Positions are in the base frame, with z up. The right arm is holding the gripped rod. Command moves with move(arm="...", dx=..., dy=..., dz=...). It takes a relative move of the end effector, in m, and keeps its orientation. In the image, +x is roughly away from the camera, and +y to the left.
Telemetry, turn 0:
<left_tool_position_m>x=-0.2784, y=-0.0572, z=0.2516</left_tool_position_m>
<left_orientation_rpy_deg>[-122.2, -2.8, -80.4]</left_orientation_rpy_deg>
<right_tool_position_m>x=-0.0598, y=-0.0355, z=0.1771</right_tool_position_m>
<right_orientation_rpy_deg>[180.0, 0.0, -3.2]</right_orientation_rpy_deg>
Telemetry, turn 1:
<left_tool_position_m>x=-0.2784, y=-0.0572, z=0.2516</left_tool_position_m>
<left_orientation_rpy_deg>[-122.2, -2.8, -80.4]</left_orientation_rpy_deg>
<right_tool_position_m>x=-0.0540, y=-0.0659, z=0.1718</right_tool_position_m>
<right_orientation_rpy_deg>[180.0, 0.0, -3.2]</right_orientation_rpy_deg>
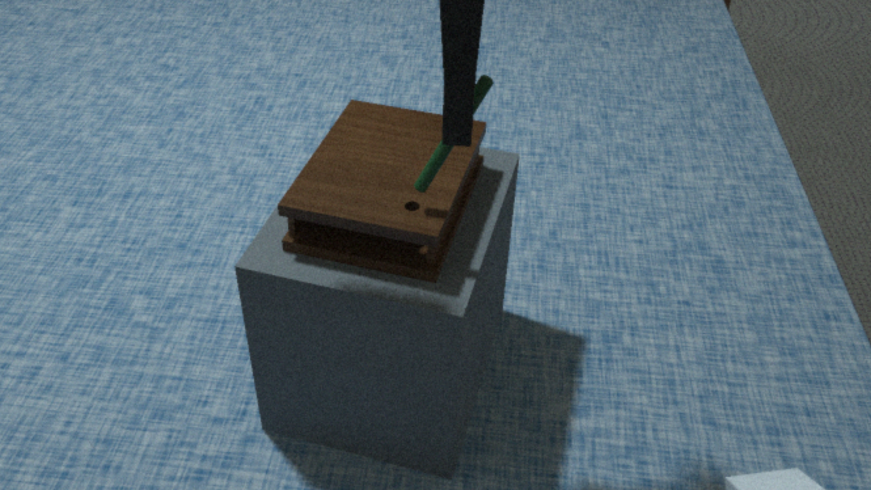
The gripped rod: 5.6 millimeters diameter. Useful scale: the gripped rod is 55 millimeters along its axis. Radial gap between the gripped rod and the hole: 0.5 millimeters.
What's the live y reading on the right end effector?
-0.0659
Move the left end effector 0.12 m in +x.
move(arm="left", dx=0.1200, dy=0.0000, dz=0.0000)
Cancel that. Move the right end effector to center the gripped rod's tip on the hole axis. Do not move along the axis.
move(arm="right", dx=0.0008, dy=0.0028, dz=0.0000)
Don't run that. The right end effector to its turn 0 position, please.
move(arm="right", dx=-0.0058, dy=0.0304, dz=0.0053)
